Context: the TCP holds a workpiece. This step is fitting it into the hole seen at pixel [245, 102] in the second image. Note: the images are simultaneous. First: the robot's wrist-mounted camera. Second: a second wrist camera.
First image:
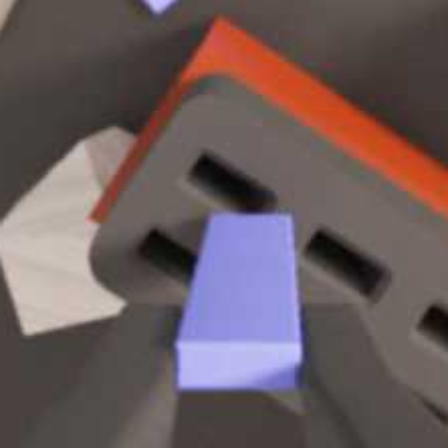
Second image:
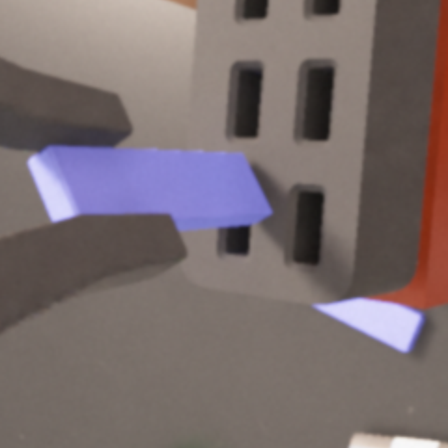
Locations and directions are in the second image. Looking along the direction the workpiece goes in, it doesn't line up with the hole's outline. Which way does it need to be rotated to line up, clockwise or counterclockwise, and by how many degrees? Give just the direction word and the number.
clockwise 33
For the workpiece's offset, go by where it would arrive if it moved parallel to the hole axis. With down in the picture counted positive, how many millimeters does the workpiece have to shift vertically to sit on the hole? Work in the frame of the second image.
-19.7 mm
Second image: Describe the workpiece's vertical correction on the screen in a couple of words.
Move it up
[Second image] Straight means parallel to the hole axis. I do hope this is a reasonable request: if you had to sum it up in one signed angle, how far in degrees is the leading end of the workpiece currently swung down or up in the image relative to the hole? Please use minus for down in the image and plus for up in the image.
+2°
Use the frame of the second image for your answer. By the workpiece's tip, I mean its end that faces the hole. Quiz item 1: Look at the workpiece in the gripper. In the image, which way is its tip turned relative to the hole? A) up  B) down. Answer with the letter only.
A
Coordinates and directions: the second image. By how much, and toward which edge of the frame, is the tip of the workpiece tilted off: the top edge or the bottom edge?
2° toward the top edge
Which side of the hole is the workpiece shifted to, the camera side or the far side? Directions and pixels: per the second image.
The camera side, 4.9 mm.
